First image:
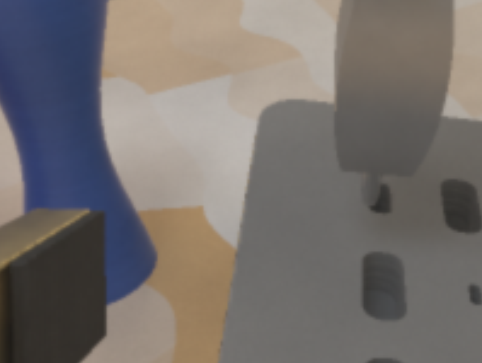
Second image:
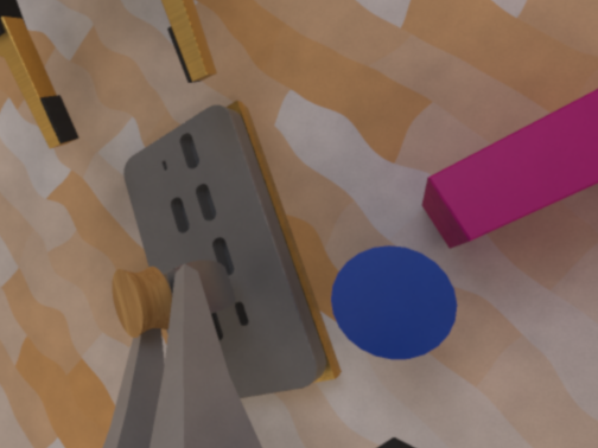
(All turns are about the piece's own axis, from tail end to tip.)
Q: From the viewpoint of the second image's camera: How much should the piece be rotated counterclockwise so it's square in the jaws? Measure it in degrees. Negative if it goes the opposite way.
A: 23
